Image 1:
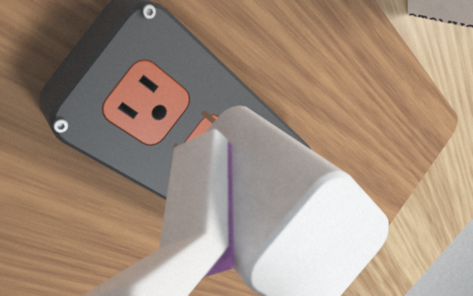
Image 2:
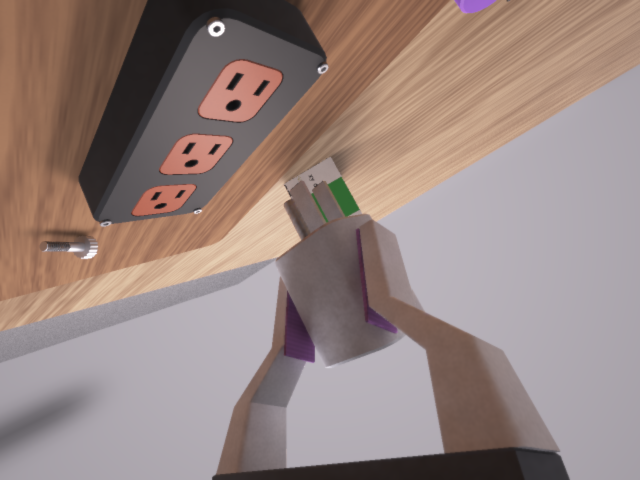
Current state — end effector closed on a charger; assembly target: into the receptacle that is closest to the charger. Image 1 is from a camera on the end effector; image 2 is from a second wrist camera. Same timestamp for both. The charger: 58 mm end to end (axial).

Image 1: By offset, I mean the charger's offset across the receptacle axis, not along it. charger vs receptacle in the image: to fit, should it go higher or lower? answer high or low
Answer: low

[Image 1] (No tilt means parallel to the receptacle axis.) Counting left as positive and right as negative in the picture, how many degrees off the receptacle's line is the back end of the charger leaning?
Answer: 2°

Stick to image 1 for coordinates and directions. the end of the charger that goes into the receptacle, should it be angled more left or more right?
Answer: left

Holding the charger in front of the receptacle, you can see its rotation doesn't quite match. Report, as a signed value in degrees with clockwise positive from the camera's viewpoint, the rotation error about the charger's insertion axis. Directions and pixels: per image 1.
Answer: +2 degrees

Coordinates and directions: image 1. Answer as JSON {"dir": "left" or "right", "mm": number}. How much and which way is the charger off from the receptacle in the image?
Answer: {"dir": "right", "mm": 2.1}
